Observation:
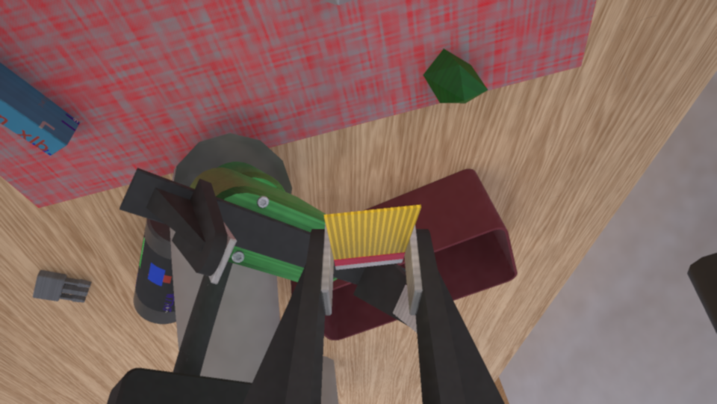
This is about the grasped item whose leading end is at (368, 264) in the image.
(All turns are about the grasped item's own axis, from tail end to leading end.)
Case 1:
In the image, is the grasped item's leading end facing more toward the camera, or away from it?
Away
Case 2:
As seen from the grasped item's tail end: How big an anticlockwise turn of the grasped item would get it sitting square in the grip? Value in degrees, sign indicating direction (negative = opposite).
-6
